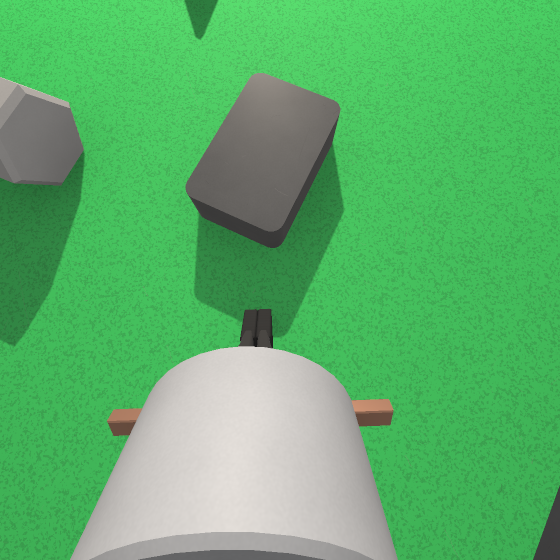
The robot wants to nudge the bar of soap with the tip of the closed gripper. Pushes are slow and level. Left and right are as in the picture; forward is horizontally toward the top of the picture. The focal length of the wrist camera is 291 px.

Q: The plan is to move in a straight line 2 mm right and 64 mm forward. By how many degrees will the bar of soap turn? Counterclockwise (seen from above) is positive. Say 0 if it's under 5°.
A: 0
